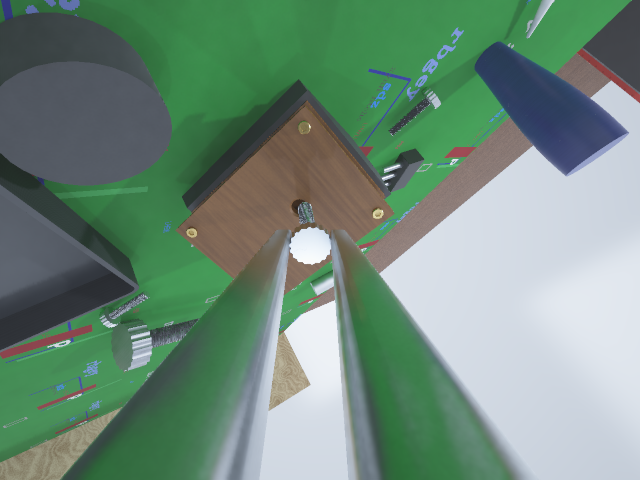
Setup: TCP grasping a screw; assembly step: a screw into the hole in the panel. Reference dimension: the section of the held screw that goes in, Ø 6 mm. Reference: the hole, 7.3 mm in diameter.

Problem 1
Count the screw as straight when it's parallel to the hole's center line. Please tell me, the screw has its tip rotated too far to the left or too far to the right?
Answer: Too far to the left.

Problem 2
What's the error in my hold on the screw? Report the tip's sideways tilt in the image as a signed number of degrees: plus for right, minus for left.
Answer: -5°

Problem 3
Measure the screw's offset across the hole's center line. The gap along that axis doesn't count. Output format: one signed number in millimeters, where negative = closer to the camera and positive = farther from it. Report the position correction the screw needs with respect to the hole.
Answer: 1.4

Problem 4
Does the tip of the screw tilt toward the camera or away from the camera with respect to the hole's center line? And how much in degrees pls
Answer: Away, 1 deg

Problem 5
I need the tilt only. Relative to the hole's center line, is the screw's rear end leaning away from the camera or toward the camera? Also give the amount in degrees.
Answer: Toward, 1 deg

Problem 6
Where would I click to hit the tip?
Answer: (304,208)

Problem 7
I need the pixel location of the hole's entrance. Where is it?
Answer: (299,207)

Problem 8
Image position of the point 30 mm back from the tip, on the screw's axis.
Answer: (310,241)

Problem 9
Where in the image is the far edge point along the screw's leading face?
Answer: (304,214)

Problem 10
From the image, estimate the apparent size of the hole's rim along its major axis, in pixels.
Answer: 17 px

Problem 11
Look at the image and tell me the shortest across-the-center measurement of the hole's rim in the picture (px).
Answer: 15 px

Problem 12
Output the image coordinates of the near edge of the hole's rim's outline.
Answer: (300,200)

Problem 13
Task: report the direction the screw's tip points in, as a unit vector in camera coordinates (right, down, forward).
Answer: [-0.09, -0.46, 0.88]

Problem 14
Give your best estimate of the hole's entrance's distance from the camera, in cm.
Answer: 14.3 cm

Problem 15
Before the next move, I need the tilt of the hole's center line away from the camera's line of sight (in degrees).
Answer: 23 deg

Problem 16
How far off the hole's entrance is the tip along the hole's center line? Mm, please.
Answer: 3.3 mm

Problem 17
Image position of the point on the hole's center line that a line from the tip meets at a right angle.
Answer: (299,210)
